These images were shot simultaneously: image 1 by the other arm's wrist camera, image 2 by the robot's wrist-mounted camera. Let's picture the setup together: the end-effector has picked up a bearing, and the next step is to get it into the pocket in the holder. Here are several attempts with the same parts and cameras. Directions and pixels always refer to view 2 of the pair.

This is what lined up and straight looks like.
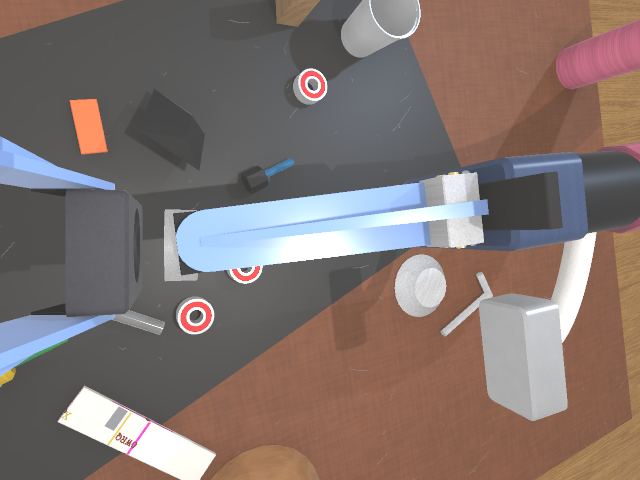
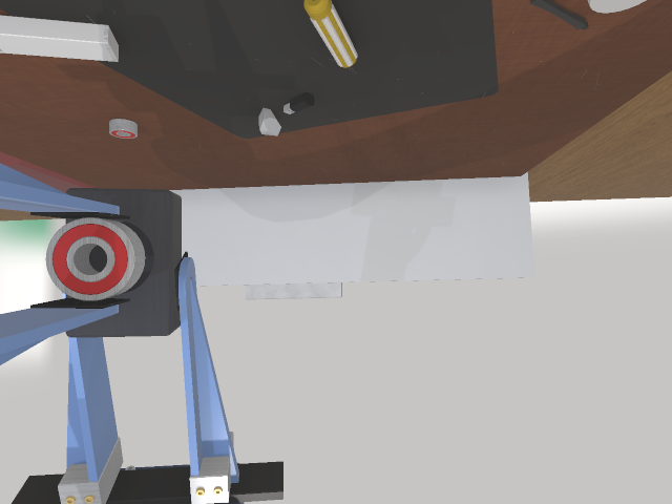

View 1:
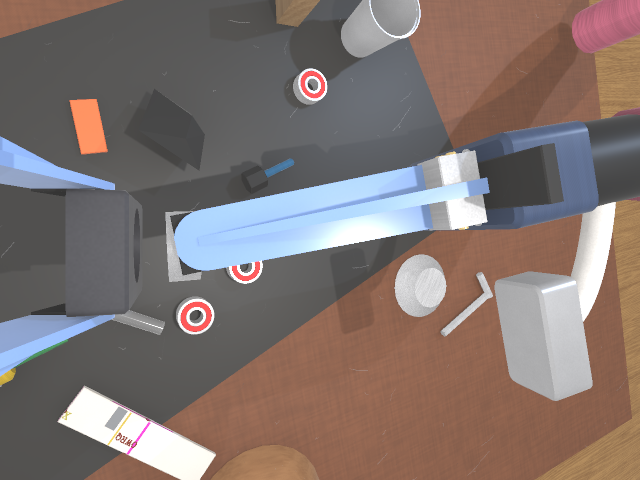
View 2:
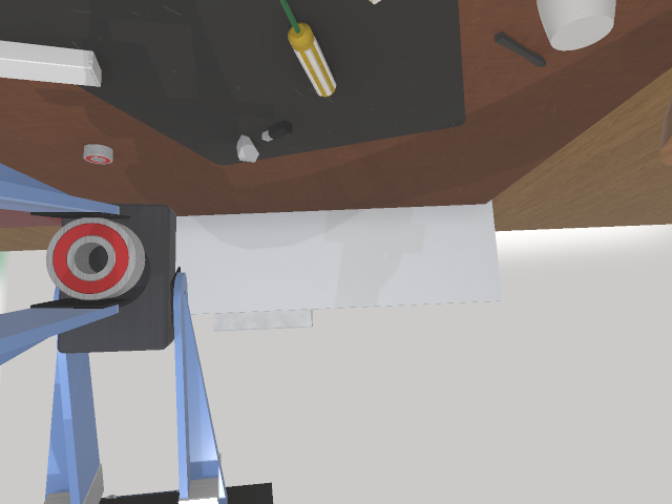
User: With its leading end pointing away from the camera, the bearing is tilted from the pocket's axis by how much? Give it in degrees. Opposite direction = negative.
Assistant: -3

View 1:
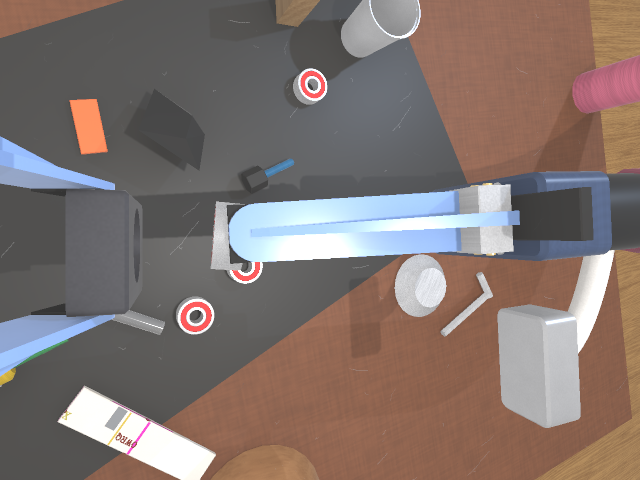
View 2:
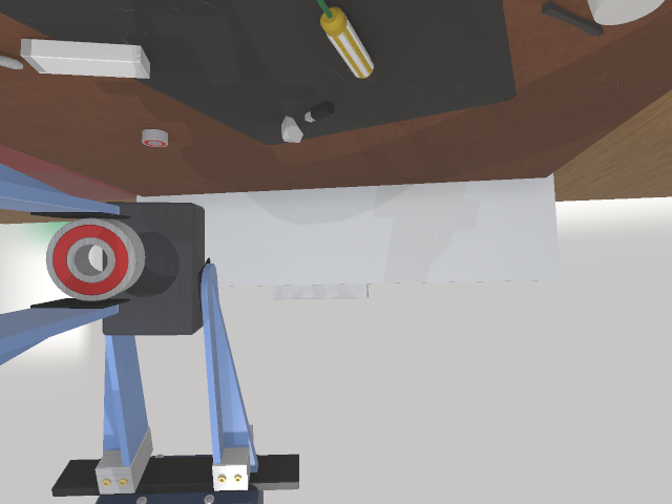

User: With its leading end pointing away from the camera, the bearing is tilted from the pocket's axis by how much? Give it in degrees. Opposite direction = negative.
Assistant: +4

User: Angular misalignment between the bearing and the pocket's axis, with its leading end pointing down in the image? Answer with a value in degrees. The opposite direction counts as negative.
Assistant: -4

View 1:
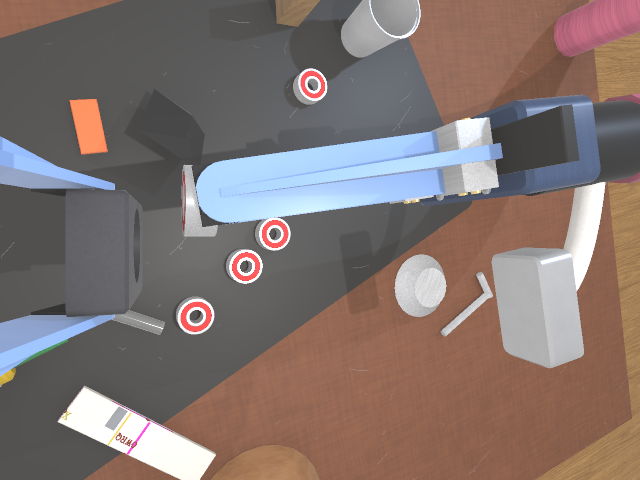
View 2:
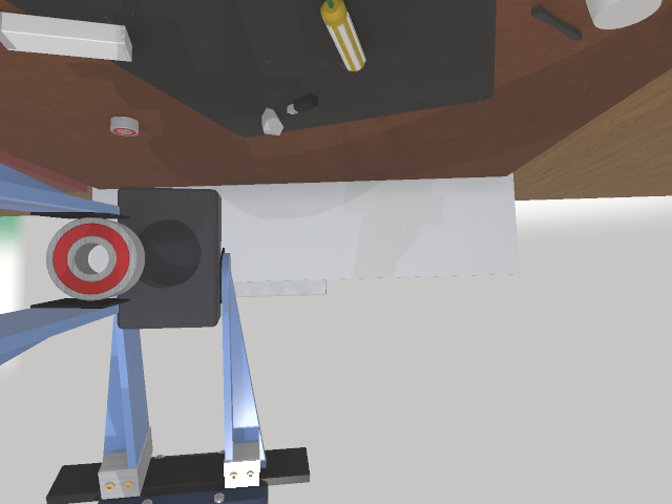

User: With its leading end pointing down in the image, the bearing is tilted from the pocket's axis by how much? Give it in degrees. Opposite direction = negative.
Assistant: +2

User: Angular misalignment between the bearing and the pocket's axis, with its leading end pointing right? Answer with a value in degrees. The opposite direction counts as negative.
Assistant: 0
